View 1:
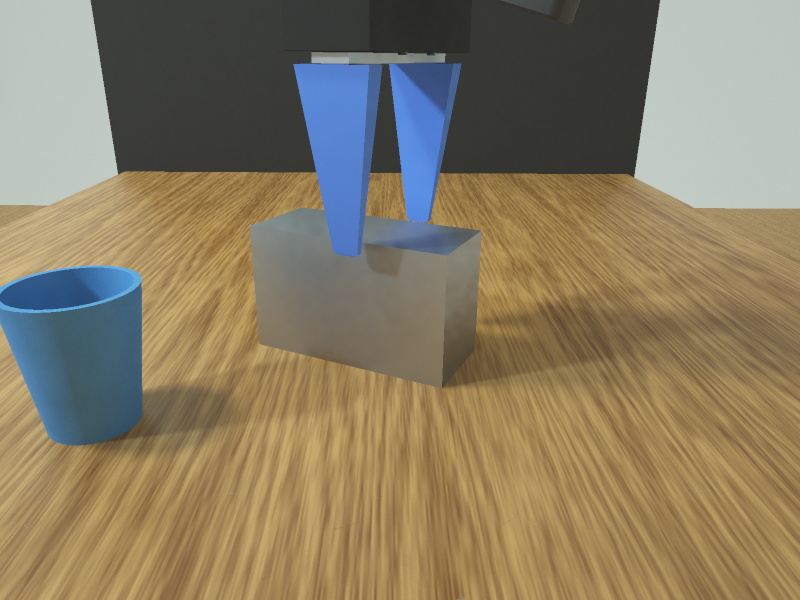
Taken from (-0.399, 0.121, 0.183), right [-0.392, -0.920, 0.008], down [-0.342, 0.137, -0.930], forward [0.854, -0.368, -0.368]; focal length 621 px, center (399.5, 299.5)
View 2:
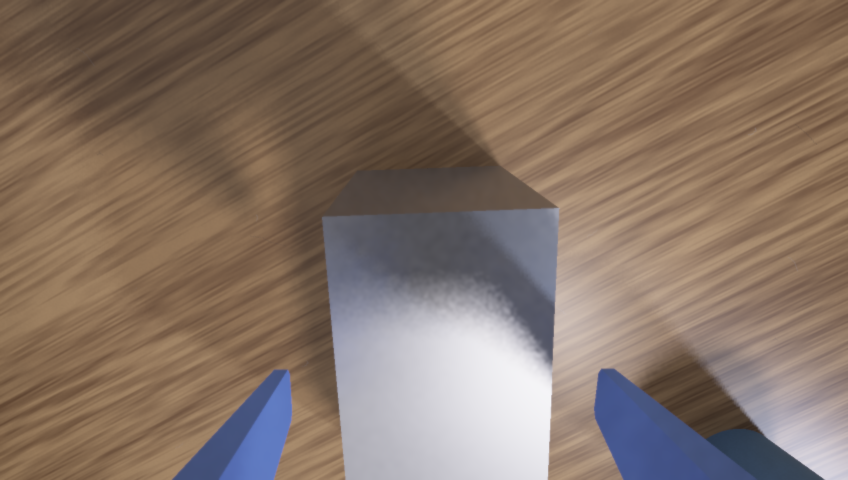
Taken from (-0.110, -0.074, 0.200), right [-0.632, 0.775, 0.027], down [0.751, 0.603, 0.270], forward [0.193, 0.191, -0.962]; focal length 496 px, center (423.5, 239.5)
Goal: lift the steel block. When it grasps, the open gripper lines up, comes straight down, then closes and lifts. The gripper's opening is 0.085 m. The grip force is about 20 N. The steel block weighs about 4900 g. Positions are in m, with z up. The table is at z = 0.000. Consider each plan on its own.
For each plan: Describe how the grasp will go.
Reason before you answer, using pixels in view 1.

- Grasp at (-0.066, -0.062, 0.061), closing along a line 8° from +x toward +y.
Open fingertips: (422, 244) and (500, 281)
Their height above the table: 0.061 m
Way in: clear.
The fingers overlap it by 0.022 m from their tips.
They meet a corner or a slope.
That's too steep for friction to hold.
Answer: It slips out of the fingers as they lift.

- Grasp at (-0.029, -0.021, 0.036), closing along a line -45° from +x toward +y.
Open fingertips: (348, 308) and (399, 268)
Their height above the table: 0.036 m
Way in: a finger hits the steel block at (353, 240).
Answer: A finger hits the steel block on the way in.
